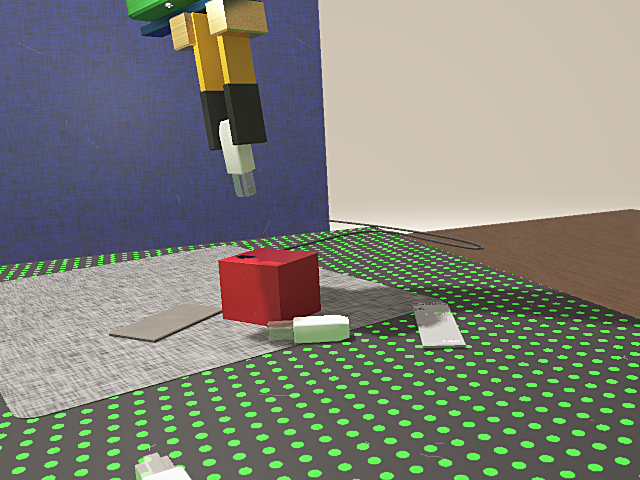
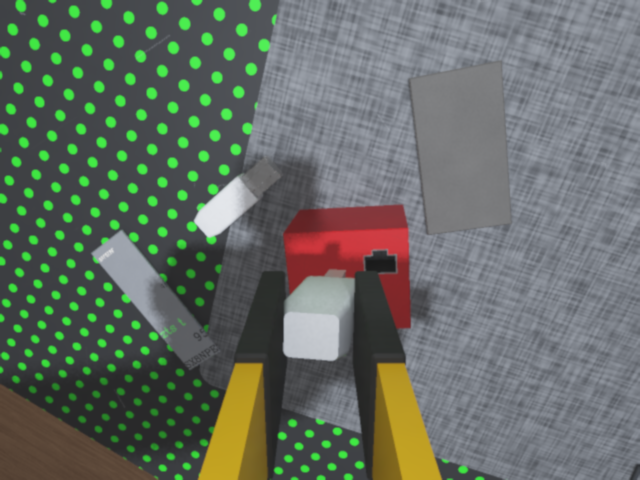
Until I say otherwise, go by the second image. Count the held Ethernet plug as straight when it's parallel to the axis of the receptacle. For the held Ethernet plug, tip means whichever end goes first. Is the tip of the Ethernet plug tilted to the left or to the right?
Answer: The tip is tilted to the right.
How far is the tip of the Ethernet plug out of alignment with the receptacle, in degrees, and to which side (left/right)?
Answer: 2 degrees, right
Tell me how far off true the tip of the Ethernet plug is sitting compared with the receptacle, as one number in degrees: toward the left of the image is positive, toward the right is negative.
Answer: -2°
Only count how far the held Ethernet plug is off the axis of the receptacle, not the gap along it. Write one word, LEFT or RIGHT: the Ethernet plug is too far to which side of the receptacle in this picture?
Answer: LEFT
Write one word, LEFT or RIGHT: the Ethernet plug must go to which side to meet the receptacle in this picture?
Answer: RIGHT
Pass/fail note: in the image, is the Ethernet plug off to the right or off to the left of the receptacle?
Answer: Off to the left
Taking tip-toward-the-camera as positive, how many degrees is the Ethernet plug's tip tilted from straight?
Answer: -12 degrees
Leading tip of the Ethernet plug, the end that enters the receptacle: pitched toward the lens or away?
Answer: Away
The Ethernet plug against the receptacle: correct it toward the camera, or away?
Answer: away
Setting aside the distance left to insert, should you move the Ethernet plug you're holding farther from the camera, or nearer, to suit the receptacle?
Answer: Farther
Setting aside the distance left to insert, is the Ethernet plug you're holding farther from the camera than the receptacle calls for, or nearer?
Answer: Nearer
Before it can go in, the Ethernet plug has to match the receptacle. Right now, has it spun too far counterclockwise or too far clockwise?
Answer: clockwise
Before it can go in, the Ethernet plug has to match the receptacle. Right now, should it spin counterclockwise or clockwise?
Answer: counterclockwise
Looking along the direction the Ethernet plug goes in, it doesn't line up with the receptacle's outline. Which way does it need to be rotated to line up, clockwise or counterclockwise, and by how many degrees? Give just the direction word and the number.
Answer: counterclockwise 5
